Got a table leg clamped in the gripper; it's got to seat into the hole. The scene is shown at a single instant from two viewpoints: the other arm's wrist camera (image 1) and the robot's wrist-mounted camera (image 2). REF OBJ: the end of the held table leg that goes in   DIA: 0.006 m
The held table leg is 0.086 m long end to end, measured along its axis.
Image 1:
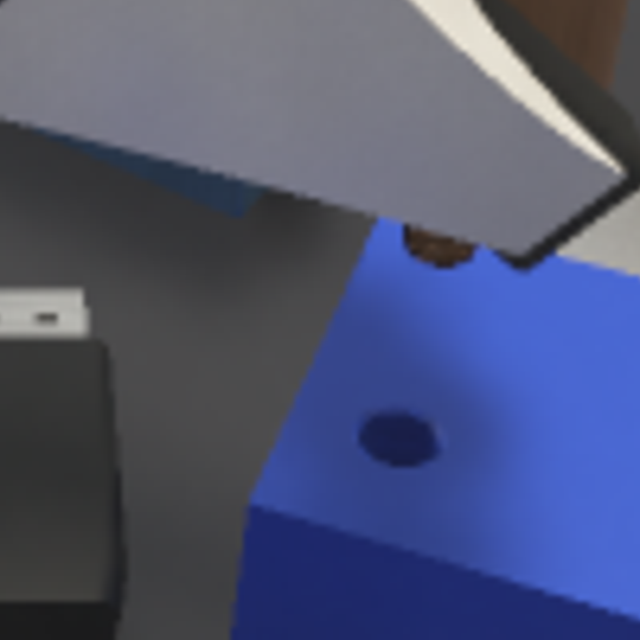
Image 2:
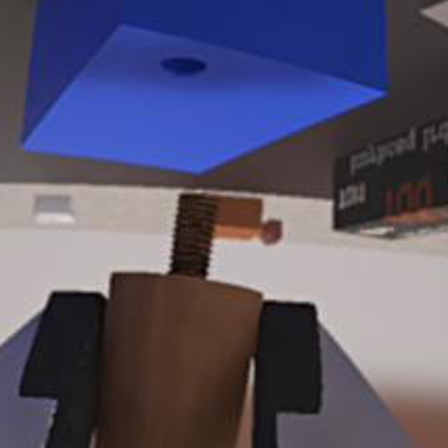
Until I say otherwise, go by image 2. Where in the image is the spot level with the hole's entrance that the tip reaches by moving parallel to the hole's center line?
[205, 72]

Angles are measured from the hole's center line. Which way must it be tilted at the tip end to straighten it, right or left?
left

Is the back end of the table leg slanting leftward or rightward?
It slants leftward.

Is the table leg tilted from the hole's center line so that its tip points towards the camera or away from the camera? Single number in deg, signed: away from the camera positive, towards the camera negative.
+1.1

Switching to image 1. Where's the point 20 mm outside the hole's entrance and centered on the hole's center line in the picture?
[433, 250]

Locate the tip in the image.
[440, 243]

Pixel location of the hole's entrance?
[399, 435]

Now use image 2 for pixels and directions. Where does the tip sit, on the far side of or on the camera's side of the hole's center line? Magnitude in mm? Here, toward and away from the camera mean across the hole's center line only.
1.3 mm to the far side

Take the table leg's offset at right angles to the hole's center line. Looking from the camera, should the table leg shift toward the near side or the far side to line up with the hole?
Near side

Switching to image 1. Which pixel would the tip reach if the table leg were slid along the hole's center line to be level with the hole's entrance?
[409, 409]

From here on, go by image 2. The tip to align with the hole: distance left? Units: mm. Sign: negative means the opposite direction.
+3.1

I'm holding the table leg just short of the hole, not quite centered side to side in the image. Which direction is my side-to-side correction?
Leftward.

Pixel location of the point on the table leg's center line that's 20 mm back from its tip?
[178, 344]

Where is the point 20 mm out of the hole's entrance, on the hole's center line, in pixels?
[174, 208]

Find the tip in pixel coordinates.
[199, 197]

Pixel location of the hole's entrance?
[183, 67]

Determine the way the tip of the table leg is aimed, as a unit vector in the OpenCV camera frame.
[0.14, -0.99, -0.04]

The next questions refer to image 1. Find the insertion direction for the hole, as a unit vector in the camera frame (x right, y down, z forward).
[-0.04, 0.73, 0.69]
